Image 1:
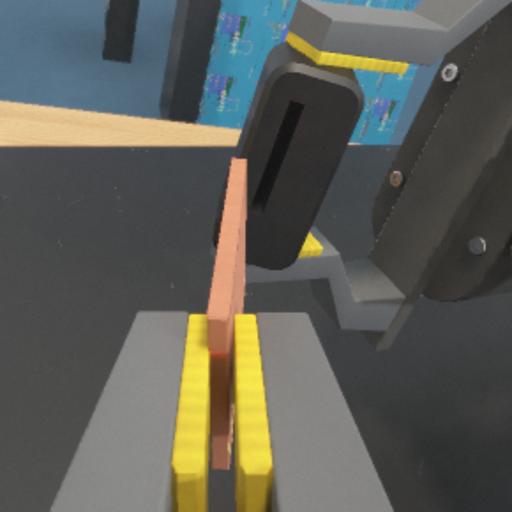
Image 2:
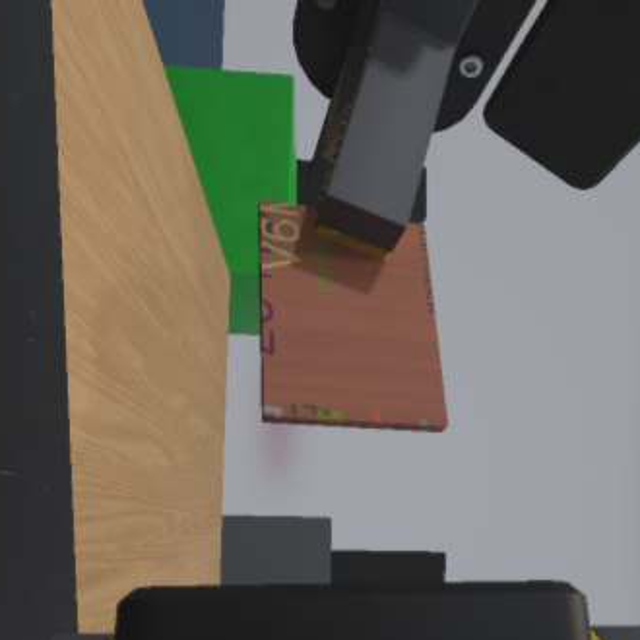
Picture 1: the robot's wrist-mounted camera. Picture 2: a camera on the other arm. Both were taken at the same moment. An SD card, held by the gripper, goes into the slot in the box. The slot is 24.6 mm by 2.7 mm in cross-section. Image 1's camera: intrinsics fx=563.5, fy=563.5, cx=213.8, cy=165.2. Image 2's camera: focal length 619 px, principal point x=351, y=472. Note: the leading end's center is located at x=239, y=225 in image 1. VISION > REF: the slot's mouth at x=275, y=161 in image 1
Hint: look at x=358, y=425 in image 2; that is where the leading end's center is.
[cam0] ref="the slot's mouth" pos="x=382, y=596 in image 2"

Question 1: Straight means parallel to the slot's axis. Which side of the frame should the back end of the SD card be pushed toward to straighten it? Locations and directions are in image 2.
Right
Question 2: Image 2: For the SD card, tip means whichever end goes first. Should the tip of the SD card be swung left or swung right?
It should be swung left.
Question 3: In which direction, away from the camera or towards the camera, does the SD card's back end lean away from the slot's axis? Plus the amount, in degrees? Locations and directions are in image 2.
0 degrees
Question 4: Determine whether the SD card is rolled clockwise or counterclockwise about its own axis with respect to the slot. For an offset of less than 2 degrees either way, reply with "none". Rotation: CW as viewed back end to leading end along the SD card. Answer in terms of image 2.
counterclockwise
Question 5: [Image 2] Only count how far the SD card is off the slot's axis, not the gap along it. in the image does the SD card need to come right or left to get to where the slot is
right
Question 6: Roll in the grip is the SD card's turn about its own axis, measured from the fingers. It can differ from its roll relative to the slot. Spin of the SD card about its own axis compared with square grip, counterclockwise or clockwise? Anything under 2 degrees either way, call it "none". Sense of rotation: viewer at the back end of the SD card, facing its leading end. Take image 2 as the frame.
none
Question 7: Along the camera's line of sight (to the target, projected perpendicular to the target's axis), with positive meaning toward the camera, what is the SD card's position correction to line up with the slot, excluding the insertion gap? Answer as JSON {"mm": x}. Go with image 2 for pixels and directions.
{"mm": 5.4}
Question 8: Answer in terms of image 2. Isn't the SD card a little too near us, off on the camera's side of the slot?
No
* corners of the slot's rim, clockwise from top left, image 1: x=290, y=100, x=305, y=104, x=261, y=215, x=248, y=211
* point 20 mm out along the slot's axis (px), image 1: x=276, y=217
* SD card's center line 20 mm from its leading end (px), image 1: x=228, y=319
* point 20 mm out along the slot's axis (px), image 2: x=377, y=422
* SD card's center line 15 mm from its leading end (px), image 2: x=350, y=321
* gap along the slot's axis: 21.8 mm
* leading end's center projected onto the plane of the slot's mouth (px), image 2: x=361, y=601
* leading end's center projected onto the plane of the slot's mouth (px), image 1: x=244, y=162
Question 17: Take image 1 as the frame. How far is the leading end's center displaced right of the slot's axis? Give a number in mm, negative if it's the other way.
-5.8
